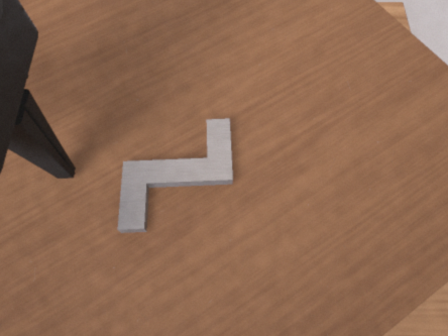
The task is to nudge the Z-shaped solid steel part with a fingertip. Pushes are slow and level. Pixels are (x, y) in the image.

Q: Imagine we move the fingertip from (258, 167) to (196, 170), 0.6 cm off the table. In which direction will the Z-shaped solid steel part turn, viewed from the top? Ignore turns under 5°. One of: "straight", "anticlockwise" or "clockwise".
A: straight
